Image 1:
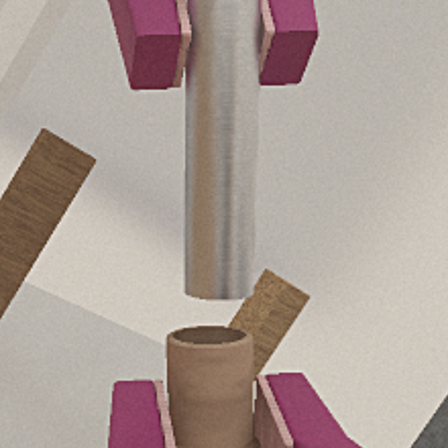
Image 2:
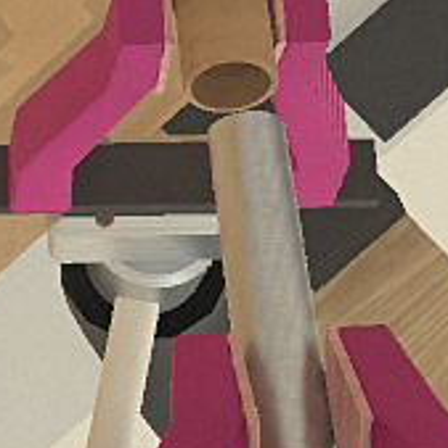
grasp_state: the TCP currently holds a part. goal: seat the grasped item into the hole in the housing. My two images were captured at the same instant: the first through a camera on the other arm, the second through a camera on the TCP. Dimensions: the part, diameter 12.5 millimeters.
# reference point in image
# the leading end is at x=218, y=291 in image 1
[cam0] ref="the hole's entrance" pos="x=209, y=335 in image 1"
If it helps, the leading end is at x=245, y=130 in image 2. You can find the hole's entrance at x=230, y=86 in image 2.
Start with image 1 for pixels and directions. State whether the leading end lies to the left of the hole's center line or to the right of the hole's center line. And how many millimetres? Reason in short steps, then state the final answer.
Leading end at x=218, y=291, hole at x=209, y=335
Gap along the axis ≈ 8.2 mm
Pushed straight in, it lands at x=219, y=335
Its miss has a component of 10.5 px right
Scale that way ≈ 5.51 px/mm
Offset = 10.5 / 5.51 = 1.9 mm
Answer: right, 1.9 mm

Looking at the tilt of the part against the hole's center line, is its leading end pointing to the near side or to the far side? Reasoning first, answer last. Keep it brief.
If it were straight, the part would be seen about 79° from end-on
It's seen about 76° from end-on
Its back end leans 79 - 76 = 3° to the near side, so its leading end points to the far side
Answer: far side

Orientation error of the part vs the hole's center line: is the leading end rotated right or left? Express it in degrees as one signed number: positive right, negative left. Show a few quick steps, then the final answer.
Leading end at x=218, y=291
30 mm back along its center line: x=221, y=123
If it were straight, that would be at x=215, y=123
The difference has a component of 6.0 px right
At about 5.8 px/mm, that's 6.0 / 5.8 = 1.0 mm
Its back end leans asin(1.0 / 30) = 2° that way, so its leading end points left
Answer: -2

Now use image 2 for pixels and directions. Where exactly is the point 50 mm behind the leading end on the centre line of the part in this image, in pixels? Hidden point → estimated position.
x=289, y=435

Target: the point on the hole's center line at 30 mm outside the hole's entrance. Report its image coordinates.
x=250, y=247

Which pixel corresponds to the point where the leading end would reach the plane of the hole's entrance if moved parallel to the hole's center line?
x=240, y=89

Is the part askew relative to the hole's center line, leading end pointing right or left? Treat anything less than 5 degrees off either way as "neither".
neither

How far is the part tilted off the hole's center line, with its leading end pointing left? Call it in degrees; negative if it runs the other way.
1
